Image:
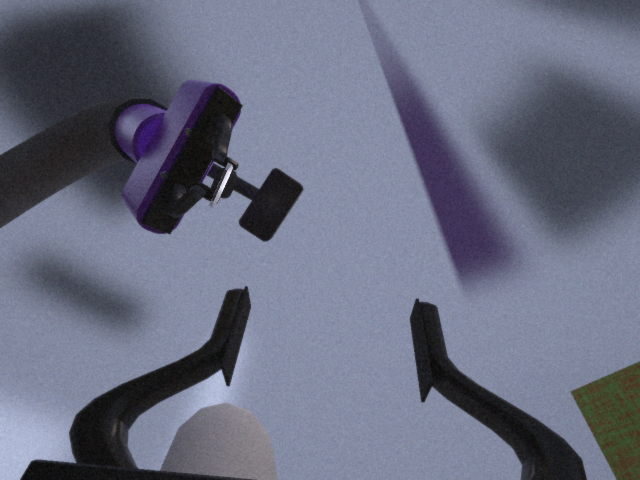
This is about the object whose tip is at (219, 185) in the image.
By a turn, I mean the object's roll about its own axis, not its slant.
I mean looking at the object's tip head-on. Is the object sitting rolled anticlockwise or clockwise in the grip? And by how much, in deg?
anticlockwise, 5°
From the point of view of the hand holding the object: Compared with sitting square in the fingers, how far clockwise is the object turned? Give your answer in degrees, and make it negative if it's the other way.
5
